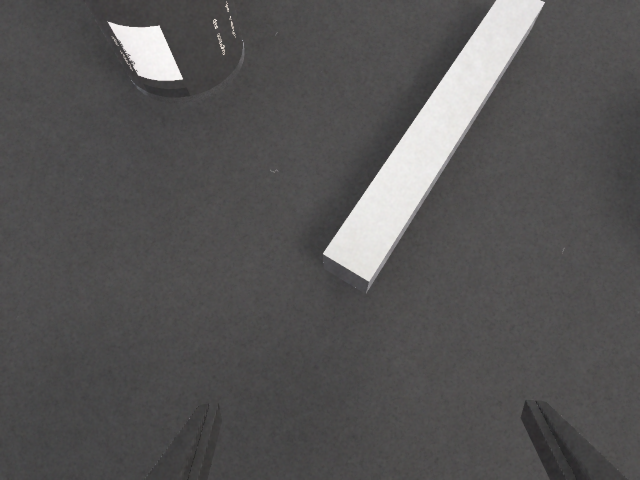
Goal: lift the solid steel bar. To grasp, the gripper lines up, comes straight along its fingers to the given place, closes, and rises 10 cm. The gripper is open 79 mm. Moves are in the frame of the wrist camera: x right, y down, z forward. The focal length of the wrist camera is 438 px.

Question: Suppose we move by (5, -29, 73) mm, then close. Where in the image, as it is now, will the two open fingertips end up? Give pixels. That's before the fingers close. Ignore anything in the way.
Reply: (271, 277) and (455, 274)

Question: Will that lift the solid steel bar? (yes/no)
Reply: no

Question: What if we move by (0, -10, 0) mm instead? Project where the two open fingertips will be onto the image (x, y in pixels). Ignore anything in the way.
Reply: (220, 374) and (522, 371)

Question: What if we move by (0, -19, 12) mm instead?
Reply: (230, 328) and (502, 325)

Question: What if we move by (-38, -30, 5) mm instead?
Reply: (87, 297) and (375, 292)

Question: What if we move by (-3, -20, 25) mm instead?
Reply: (228, 318) and (474, 315)

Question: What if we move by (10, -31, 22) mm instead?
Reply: (269, 285) and (522, 281)

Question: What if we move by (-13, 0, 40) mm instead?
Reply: (208, 367) and (432, 364)

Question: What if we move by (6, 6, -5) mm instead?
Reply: (241, 442) and (557, 440)
